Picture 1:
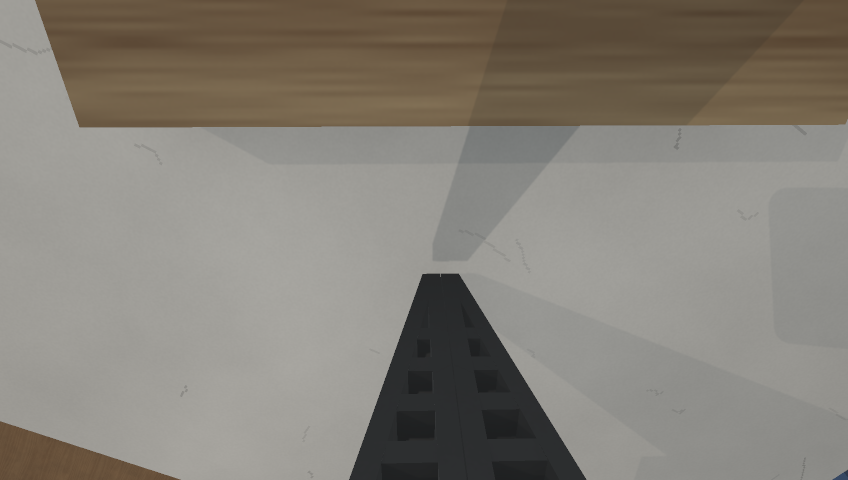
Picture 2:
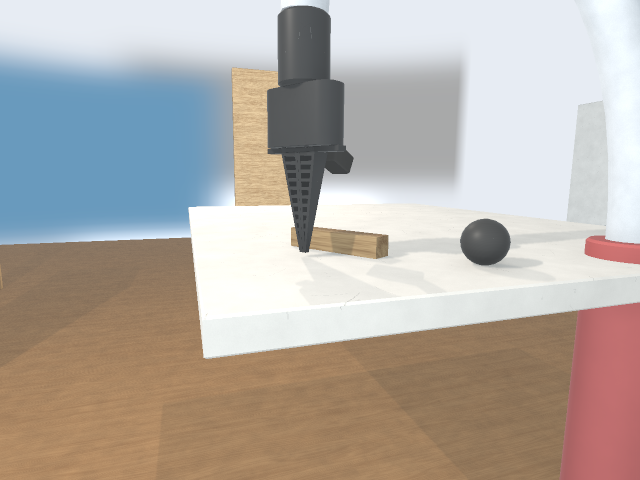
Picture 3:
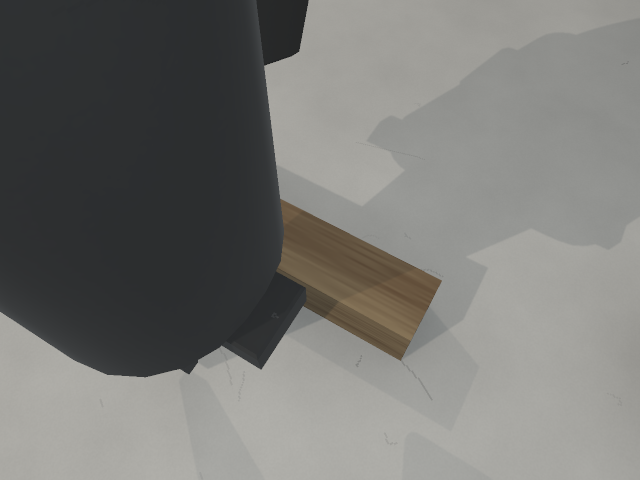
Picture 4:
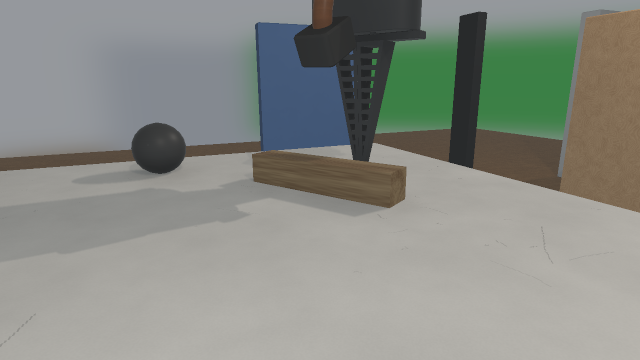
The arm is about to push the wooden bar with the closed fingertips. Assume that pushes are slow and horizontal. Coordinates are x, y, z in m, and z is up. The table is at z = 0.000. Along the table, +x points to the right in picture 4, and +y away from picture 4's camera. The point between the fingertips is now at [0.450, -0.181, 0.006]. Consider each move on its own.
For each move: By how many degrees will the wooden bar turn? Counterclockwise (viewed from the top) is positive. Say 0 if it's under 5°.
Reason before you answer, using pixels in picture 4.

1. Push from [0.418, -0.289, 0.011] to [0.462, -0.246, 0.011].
Center of mass: [322, 174]
Path: [328, 199] to [385, 182]
Looking along the push, its line passes 0.048 m right of the center of mass.
Pushing on the right turns it counterclockwise.
Answer: 21

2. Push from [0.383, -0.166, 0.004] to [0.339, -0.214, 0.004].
Center of mass: [322, 174]
Path: [290, 169] to [233, 181]
Looking along the push, its line passes 0.063 m right of the center of mass.
Pushing on the right turns it counterclockwise.
Answer: 32

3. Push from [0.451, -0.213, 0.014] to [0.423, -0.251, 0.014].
Center of mass: [322, 174]
Path: [366, 169] to [334, 180]
Looking along the push, its line passes 0.023 m left of the center of mass.
Pushing on the left turns it clockwise.
Answer: -25

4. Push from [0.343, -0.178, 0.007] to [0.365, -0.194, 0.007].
Center of mass: [322, 174]
Path: [245, 169] to [267, 173]
Looking along the push, its line passes 0.003 m right of the center of mass.
That leaves almost no lever to turn it.
Answer: 0

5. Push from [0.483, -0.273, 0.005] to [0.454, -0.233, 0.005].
Center of mass: [322, 174]
Path: [422, 200] to [372, 185]
Looking along the push, its line passes 0.028 m right of the center of mass.
Pushing on the right turns it counterclockwise.
Answer: 10

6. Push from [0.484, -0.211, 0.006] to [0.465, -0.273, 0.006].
Center of mass: [322, 174]
Path: [403, 177] to [396, 199]
Looking along the push, its line passes 0.062 m left of the center of mass.
Pushing on the left turns it clockwise.
Answer: -16

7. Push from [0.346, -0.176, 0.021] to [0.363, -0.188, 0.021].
Center of mass: [322, 174]
Path: [248, 154] to [265, 156]
The line of the push goes through the center of mass.
That leaves almost no lever to turn it.
Answer: 0

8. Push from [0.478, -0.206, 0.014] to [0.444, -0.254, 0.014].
Center of mass: [322, 174]
Path: [396, 167] to [362, 181]
Looking along the push, its line passes 0.040 m left of the center of mass.
Pushing on the left turns it clockwise.
Answer: -16
